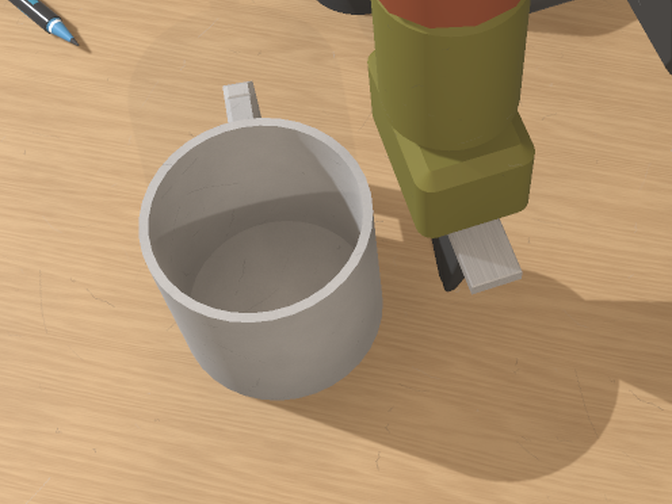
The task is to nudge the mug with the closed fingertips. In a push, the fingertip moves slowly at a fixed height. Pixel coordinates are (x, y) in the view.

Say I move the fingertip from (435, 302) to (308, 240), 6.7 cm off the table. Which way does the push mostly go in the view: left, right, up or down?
left

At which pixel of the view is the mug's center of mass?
(270, 259)

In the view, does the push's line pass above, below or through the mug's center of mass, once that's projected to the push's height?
Through it

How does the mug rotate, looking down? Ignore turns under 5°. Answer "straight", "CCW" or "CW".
straight
